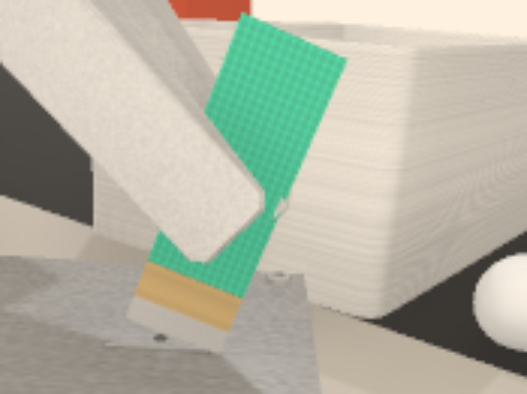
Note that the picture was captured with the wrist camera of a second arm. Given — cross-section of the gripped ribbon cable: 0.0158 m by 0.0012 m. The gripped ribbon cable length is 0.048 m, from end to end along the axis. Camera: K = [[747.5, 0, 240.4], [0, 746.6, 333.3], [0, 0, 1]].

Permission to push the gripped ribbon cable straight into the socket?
No. Tilt the gripped ribbon cable's upper end 19.5 deg to the left, pivoting on its tip. Move the gripped ribbon cable 2.4 mm to the left. Then push it straight in.
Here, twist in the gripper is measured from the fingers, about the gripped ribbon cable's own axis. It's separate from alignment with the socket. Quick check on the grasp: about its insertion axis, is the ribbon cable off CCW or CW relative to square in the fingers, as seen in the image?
CCW
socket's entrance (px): (157, 349)
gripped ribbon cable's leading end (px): (172, 334)
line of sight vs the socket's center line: 64.4 deg
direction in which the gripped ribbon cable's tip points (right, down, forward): [-0.38, 0.86, 0.34]
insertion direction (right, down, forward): [-0.06, 0.91, 0.41]
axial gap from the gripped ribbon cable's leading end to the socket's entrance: 2.7 mm
